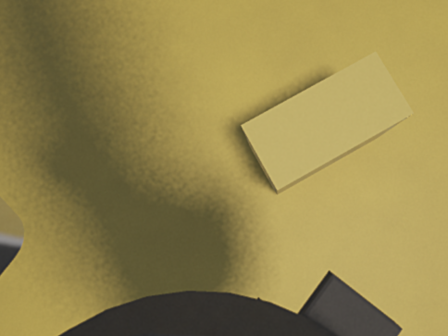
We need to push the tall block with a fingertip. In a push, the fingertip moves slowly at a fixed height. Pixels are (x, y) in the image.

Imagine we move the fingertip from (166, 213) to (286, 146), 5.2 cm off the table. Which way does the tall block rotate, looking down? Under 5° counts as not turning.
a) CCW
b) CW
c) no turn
c
